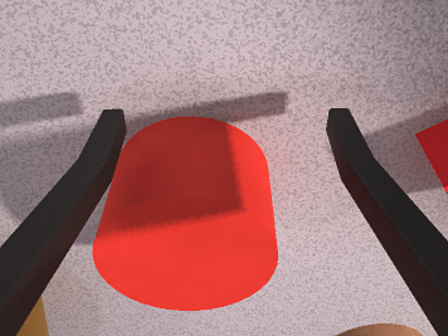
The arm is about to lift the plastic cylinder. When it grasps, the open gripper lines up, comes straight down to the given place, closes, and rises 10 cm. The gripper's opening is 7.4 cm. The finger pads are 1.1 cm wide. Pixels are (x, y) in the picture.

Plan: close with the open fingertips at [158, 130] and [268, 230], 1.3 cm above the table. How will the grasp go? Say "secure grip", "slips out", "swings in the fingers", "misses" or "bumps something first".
secure grip
